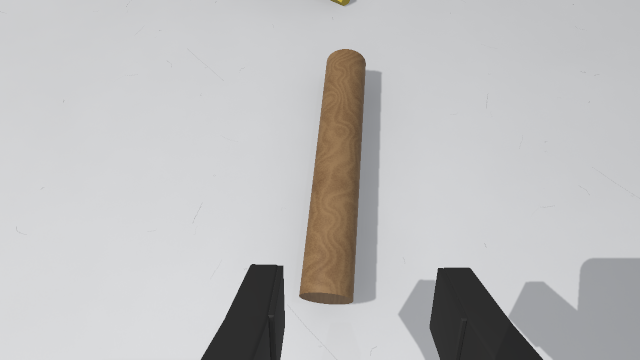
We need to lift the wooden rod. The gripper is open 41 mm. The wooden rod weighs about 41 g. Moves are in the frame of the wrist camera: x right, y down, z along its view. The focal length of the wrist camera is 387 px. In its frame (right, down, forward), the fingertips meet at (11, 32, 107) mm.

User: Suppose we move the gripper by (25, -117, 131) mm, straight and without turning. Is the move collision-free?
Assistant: No
